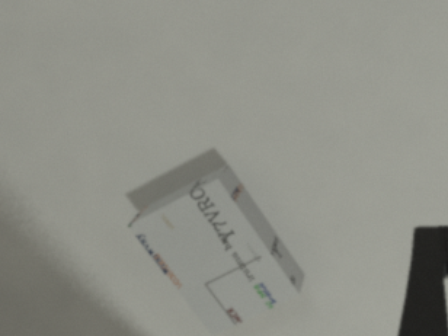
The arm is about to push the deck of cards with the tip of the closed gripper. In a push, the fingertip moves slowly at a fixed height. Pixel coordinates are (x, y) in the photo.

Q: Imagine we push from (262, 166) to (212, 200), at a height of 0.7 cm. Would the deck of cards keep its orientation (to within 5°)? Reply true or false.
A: false

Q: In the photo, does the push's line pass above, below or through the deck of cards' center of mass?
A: Above it

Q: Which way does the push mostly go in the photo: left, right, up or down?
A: left
